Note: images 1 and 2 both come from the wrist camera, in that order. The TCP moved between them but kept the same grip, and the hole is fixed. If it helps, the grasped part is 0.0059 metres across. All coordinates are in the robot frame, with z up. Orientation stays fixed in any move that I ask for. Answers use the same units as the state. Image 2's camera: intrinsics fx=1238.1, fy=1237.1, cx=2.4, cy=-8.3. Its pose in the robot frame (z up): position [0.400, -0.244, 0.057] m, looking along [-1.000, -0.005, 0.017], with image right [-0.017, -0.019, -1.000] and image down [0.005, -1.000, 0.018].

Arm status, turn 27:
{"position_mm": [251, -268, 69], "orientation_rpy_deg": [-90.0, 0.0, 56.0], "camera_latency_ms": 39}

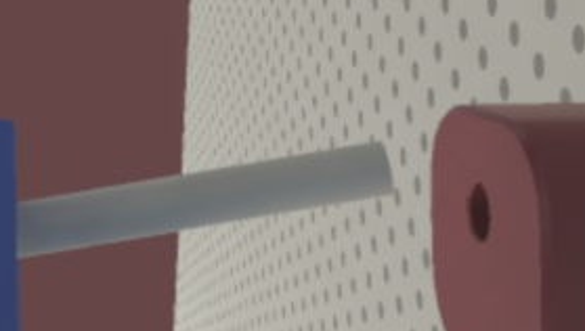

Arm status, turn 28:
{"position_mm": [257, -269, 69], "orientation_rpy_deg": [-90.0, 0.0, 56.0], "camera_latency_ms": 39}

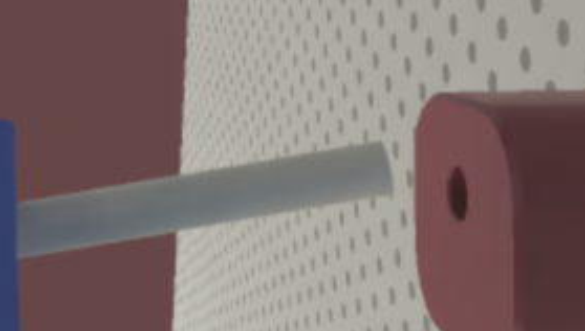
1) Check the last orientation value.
[-90.0, 0.0, 56.0]
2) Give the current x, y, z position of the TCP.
[257, -269, 69]
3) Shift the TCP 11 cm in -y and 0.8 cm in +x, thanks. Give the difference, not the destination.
[8, -110, 0]
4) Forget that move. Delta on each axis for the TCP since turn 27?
[6, -1, 0]
